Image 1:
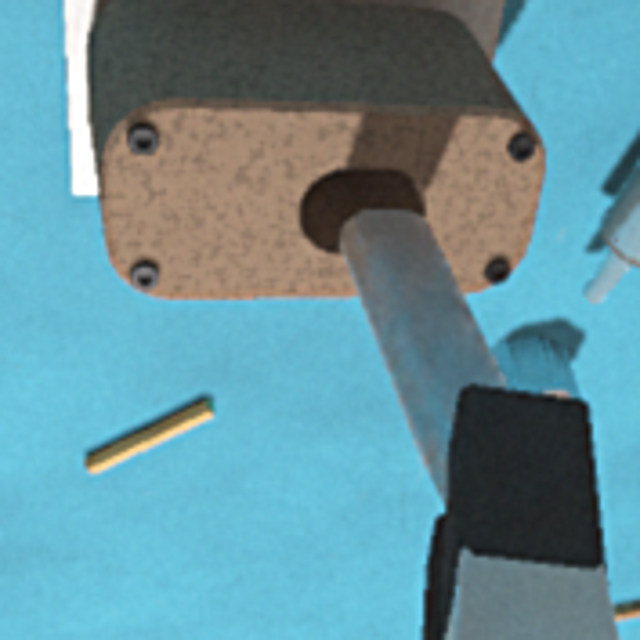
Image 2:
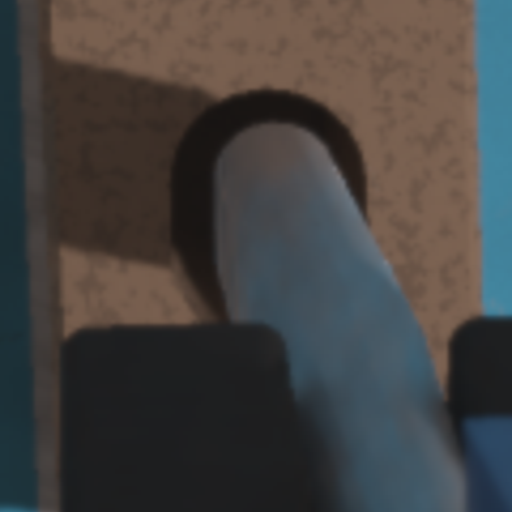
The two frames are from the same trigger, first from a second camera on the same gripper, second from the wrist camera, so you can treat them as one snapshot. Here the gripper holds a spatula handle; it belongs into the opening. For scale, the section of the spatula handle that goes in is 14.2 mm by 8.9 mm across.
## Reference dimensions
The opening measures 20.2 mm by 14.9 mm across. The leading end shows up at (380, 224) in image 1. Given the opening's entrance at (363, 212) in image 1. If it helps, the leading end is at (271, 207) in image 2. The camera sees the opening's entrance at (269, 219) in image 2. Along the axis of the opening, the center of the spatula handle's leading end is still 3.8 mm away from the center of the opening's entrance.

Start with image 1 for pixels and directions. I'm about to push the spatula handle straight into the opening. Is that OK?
Yes. It's lined up and straight, so guide it straight in.
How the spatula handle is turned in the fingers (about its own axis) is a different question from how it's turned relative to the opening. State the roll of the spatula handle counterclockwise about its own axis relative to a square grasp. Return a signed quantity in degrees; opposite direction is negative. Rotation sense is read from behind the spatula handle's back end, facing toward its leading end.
0
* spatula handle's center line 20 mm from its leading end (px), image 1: (412, 298)
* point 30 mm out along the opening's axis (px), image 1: (410, 323)
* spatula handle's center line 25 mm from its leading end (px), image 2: (301, 288)
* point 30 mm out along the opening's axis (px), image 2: (303, 319)
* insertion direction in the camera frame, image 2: [0.07, -0.08, 0.99]
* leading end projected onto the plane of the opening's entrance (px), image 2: (267, 197)
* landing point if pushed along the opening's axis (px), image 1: (374, 211)
